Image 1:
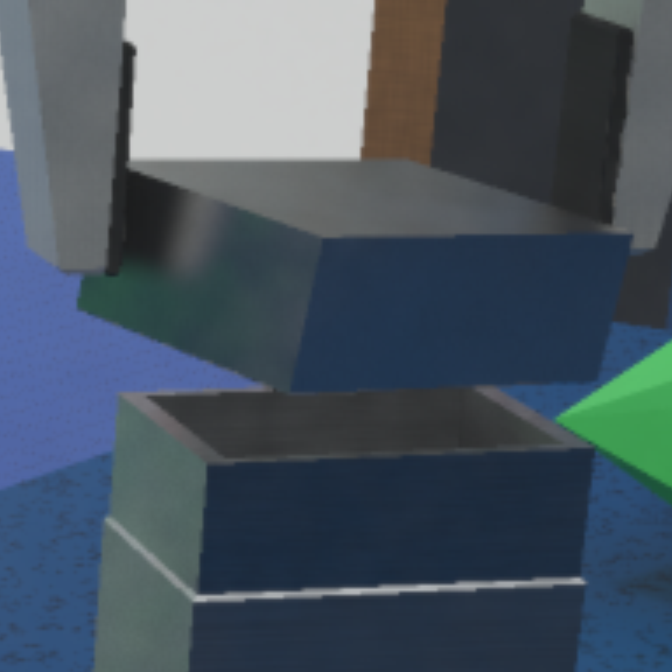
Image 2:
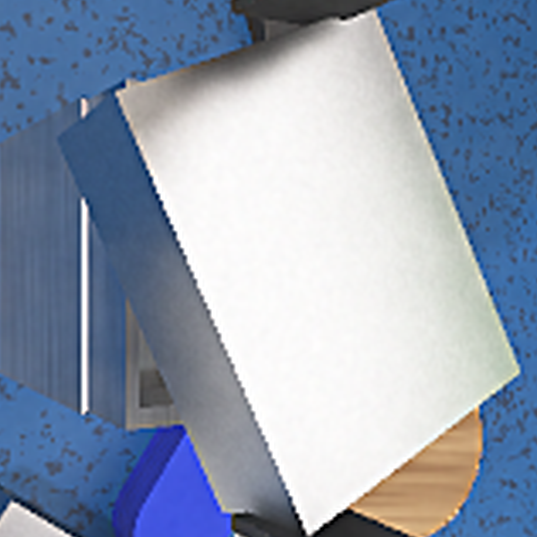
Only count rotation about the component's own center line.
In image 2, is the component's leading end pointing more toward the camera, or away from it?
away
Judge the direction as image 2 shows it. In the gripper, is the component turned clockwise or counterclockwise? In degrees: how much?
23° counterclockwise
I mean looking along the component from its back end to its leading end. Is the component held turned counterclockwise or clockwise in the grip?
counterclockwise
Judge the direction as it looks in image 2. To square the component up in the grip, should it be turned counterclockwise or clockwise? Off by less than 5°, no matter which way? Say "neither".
clockwise
